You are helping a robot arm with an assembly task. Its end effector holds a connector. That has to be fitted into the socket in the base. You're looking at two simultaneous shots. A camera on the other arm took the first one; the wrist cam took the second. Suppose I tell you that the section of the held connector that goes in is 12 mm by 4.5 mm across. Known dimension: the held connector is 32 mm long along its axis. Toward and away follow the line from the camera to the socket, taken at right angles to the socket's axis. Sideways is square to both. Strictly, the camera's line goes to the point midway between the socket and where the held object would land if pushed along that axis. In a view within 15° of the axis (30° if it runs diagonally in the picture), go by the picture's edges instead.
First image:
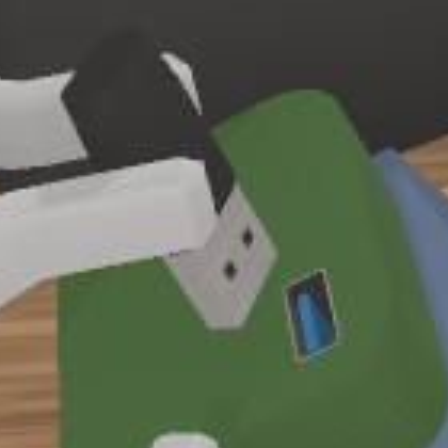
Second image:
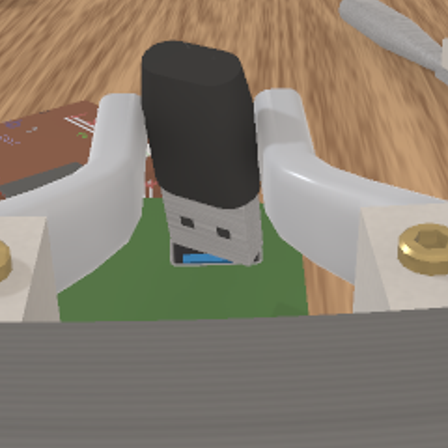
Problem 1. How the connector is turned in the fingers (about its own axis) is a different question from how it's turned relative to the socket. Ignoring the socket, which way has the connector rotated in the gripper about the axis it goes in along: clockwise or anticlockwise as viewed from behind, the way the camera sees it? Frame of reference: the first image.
clockwise
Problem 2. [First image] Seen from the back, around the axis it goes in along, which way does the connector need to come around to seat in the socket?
Counterclockwise
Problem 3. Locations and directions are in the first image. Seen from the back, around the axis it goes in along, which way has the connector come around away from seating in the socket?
Clockwise
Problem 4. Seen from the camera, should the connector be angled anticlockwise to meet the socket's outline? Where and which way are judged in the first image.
Yes
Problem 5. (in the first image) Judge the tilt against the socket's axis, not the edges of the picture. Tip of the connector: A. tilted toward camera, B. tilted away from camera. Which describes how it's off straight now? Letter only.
A
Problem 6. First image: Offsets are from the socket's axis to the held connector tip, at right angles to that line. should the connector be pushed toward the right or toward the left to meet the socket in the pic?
toward the right
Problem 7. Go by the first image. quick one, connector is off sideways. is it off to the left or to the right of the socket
to the left
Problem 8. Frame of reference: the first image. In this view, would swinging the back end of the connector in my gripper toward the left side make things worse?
No
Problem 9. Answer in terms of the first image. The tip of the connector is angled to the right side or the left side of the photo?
It is angled to the left side.
